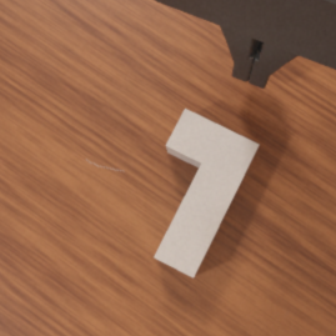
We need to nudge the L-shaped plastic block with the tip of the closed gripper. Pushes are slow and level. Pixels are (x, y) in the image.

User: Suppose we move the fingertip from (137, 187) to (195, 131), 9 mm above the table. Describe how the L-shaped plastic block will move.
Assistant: It slides, and turns clockwise by about 30° (seen from above).
